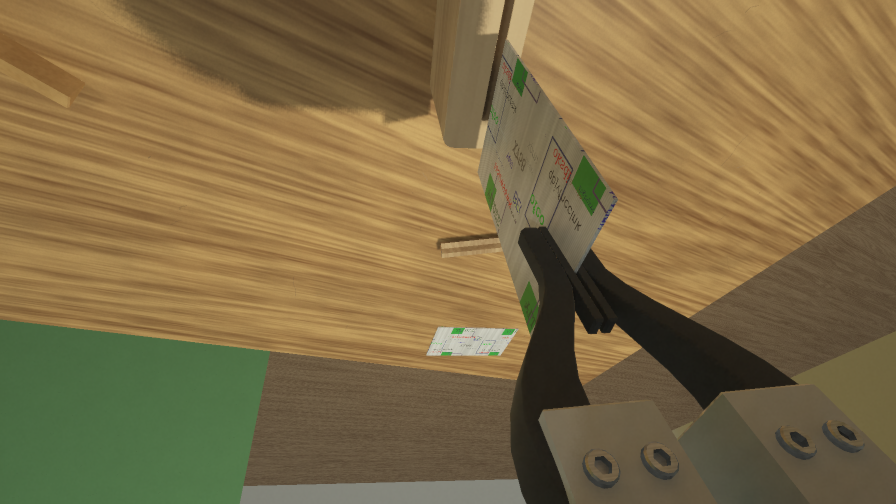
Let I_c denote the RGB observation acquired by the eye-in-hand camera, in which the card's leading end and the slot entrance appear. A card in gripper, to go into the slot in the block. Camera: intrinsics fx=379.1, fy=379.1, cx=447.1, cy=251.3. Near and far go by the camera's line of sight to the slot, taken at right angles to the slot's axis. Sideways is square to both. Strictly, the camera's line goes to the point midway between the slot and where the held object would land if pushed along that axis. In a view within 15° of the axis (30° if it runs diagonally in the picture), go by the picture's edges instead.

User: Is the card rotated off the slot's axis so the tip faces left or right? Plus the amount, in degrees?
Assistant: 0°

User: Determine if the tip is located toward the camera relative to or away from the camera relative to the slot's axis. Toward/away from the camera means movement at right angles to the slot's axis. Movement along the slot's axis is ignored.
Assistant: Away

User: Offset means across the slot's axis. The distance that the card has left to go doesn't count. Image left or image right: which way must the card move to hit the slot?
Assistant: Image right

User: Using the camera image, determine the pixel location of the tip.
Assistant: (490, 114)

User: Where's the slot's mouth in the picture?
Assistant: (500, 47)

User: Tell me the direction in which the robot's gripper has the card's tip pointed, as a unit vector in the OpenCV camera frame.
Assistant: [-0.14, -0.73, 0.67]

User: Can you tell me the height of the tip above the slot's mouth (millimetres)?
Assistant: 6.4

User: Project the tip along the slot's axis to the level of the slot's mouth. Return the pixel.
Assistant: (487, 106)

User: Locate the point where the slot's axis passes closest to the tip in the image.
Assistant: (504, 54)
